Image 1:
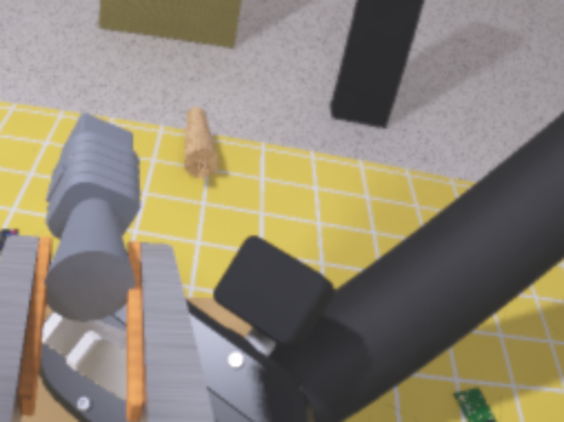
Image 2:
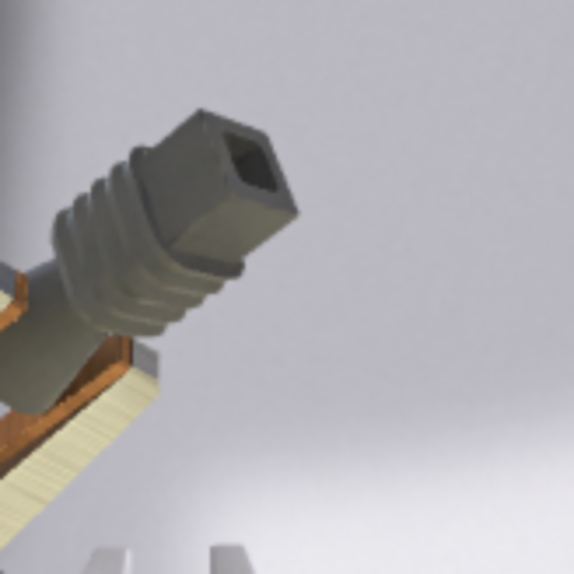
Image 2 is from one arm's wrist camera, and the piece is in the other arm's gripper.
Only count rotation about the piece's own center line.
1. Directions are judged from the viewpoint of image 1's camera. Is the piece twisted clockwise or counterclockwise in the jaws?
Clockwise
